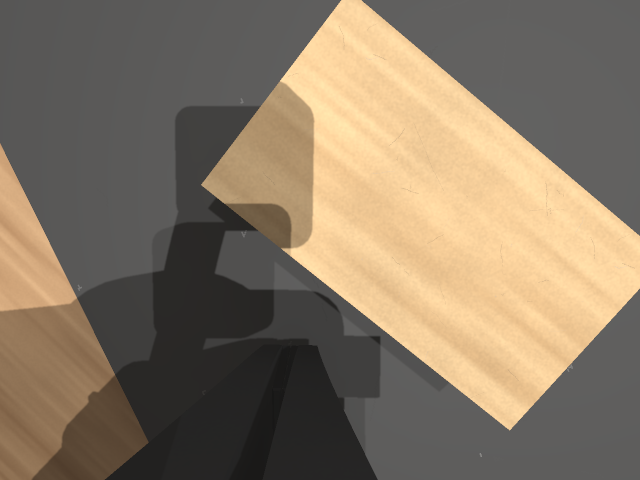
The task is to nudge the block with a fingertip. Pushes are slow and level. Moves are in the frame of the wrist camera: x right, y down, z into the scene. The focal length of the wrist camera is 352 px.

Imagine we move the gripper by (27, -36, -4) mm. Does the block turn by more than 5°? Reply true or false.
false

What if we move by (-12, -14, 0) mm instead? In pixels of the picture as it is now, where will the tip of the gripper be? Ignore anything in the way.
(252, 320)

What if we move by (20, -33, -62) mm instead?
(407, 282)
